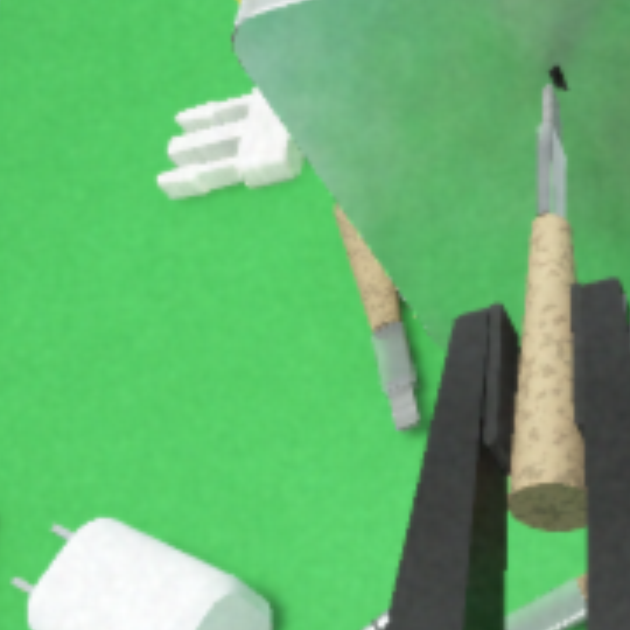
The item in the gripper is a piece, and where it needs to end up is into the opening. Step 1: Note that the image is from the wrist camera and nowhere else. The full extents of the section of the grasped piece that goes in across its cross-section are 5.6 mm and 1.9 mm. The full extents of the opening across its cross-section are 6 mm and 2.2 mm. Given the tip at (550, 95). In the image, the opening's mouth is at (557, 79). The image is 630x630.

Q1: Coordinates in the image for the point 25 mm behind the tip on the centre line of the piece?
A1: (551, 208)
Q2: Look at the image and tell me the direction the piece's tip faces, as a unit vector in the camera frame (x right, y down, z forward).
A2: [-0.02, -0.78, 0.62]
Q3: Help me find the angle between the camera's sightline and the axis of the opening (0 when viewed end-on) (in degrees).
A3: 40°
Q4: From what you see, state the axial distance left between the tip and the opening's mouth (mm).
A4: 3.9 mm
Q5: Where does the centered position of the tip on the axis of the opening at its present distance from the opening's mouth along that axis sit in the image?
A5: (558, 94)
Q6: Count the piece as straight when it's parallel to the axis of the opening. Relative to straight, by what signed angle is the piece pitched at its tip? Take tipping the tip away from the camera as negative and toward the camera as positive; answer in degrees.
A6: +2°
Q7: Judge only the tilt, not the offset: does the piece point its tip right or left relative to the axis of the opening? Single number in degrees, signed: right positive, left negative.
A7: 1
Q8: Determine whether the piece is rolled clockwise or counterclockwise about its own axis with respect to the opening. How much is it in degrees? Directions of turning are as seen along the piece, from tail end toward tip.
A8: Can't tell exactly from this view: somewhere between 28° clockwise and 5° counterclockwise. A closer look or another angle would help.
